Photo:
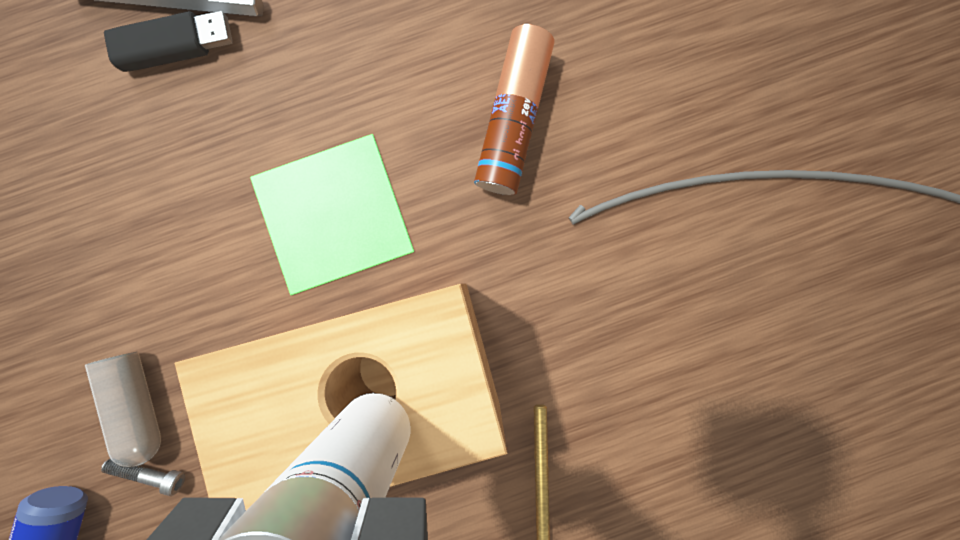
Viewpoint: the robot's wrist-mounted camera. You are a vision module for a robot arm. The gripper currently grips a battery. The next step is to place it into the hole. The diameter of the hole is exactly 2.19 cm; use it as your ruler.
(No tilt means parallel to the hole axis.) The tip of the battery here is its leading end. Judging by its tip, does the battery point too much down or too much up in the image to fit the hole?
up

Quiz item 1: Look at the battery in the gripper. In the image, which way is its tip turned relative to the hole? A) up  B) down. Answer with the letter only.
A

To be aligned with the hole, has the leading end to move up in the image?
Yes

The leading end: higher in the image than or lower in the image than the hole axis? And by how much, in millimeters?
9 mm lower
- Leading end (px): [375, 429]
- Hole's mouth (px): [359, 394]
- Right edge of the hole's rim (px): [395, 394]
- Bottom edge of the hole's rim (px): [358, 431]
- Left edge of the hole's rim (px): [322, 394]
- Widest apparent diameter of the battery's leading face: 71 px
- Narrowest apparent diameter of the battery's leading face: 71 px
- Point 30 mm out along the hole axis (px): [324, 426]
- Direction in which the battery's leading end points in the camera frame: [0.00, 0.00, 1.00]
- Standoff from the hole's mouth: 3 mm
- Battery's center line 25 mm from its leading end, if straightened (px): [350, 462]
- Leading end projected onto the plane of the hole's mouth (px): [376, 426]
